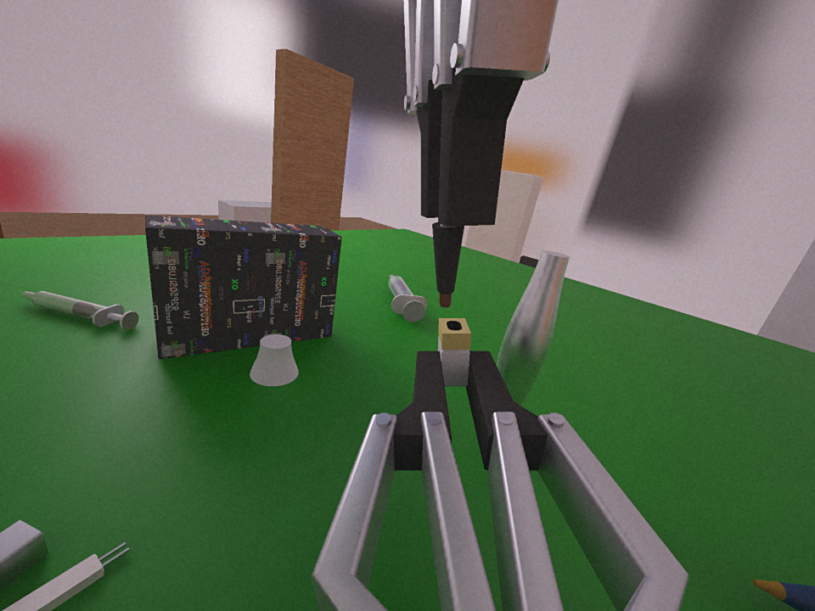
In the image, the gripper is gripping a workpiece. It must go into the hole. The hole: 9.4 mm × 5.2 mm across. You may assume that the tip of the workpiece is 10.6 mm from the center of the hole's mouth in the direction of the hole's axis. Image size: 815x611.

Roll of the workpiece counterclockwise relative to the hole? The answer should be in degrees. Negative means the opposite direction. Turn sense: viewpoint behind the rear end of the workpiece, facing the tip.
-5
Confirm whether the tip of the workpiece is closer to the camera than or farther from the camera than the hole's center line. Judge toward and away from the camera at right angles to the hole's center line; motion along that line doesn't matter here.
closer
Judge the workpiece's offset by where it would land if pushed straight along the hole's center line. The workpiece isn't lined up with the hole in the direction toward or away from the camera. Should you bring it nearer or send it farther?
Farther
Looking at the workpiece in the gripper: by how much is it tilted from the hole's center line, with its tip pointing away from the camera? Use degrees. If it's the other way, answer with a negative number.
0
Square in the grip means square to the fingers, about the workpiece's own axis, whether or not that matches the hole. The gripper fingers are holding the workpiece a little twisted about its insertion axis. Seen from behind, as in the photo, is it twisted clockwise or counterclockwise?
Clockwise
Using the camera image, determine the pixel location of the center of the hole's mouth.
[454, 325]
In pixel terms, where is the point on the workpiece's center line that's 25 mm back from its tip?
[447, 236]
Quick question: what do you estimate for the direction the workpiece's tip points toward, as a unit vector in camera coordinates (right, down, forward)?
[0.00, 0.94, 0.35]
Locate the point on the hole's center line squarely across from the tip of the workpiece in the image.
[455, 300]
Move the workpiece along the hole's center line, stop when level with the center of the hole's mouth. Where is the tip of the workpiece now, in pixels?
[443, 330]
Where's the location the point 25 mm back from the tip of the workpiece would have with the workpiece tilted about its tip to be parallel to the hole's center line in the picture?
[447, 236]
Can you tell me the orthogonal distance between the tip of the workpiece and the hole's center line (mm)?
6.6 mm
